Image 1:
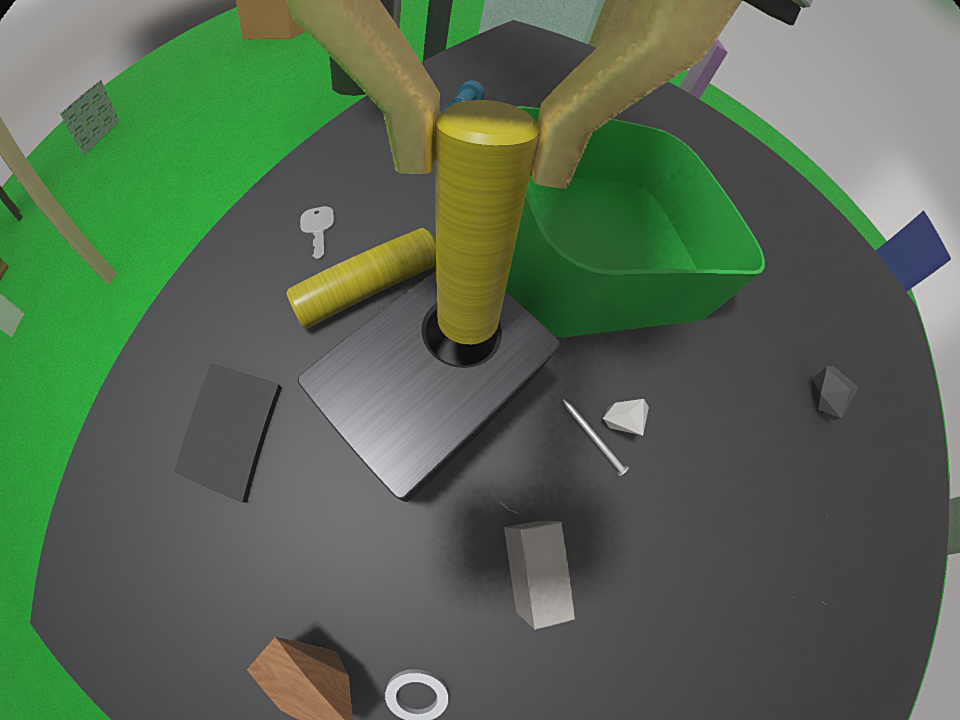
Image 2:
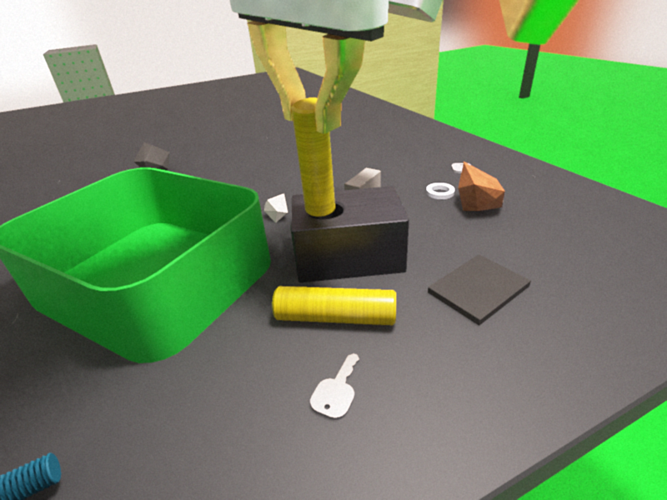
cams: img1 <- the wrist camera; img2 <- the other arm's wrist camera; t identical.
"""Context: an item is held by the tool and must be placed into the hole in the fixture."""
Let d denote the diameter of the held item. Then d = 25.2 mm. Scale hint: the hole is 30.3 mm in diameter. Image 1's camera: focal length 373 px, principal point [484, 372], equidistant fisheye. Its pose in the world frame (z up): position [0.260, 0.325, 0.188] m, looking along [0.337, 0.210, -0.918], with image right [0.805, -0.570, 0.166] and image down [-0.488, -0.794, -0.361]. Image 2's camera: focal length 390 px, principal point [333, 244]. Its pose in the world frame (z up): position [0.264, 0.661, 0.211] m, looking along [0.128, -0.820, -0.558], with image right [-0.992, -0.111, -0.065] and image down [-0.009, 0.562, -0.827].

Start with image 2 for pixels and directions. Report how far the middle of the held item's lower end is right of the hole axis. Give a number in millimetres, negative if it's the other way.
-4.4

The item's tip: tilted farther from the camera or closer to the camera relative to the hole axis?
farther
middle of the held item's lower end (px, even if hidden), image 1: [468, 320]
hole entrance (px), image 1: [462, 330]
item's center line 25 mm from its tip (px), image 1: [471, 281]
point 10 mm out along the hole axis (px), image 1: [465, 318]
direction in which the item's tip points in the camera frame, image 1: [-0.09, 0.45, 0.89]
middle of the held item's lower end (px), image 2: [320, 208]
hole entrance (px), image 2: [325, 209]
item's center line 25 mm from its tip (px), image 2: [317, 183]
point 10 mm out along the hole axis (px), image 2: [324, 198]
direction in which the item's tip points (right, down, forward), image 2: [0.06, 0.75, 0.65]
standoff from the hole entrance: 1.4 mm
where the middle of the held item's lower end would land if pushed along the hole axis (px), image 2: [320, 210]
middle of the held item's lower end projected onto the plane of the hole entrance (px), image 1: [467, 322]
